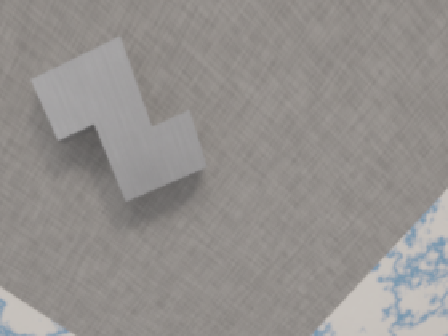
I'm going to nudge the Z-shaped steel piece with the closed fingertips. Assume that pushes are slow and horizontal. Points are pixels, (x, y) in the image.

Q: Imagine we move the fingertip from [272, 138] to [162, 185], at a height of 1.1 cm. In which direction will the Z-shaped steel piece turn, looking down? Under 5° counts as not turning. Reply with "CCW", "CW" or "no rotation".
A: CW
